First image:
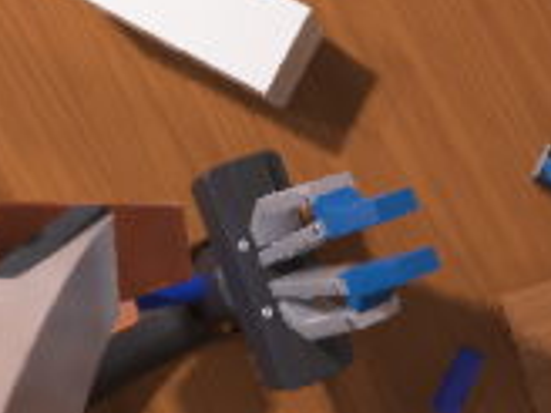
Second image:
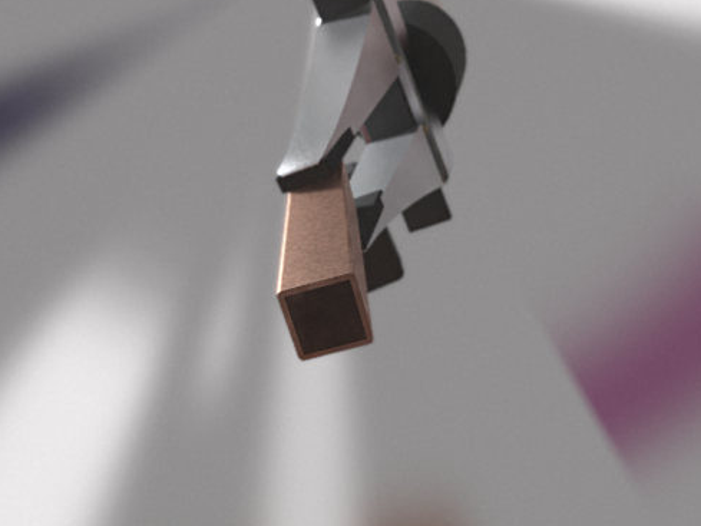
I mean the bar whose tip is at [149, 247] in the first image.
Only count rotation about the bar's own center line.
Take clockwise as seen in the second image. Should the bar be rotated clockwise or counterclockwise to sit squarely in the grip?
Counterclockwise
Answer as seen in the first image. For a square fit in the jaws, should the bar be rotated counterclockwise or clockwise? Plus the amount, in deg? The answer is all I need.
Clockwise, 9 deg
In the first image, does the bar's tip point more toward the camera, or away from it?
Away
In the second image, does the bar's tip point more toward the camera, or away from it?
Toward
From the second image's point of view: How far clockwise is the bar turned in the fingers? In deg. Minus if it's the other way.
+9
